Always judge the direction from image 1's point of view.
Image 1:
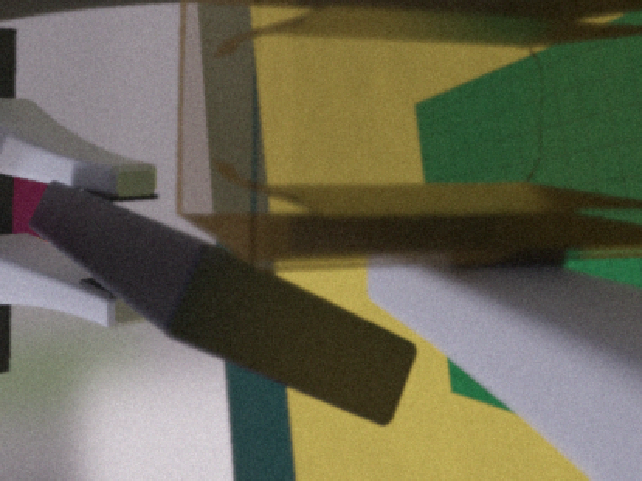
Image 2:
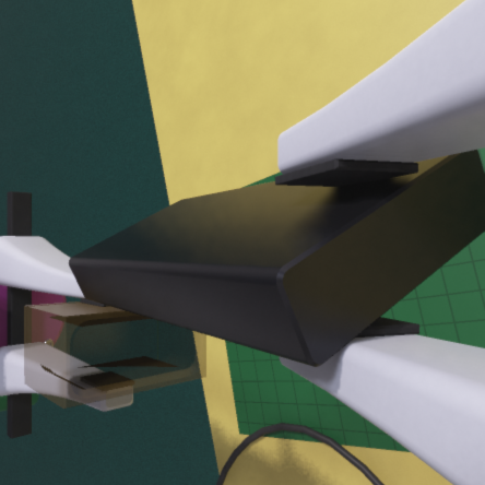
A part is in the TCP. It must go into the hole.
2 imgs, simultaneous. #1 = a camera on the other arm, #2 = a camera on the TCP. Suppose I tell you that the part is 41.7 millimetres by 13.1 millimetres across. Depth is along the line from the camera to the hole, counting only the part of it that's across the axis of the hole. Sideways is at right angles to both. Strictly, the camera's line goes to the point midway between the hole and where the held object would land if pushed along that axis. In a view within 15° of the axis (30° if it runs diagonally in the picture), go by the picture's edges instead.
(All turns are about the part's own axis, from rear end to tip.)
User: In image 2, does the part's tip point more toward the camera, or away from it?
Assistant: Away
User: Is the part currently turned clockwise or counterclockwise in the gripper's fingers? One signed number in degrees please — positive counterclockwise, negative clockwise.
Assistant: -26
